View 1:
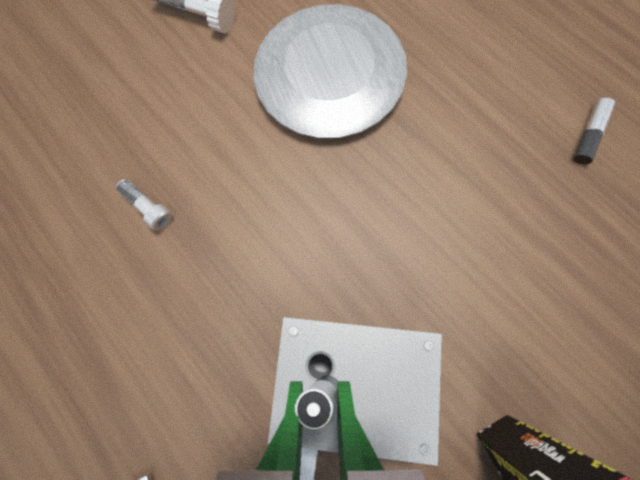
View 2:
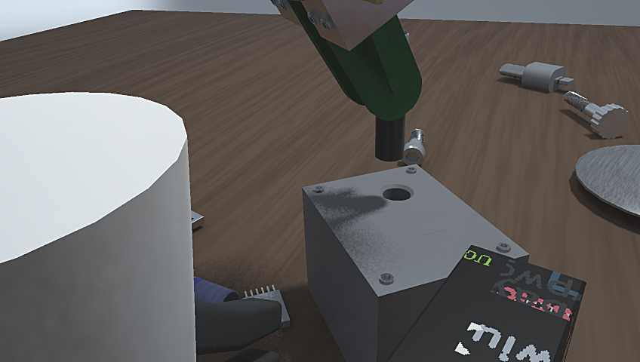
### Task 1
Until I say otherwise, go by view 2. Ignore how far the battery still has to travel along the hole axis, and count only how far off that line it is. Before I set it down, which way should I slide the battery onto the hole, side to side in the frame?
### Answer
Right
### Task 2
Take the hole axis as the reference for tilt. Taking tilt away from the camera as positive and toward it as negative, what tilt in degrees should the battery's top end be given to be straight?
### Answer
-4°
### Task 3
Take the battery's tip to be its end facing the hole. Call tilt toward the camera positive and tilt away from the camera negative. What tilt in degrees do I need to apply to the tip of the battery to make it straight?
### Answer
-4°
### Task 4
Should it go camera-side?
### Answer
No.
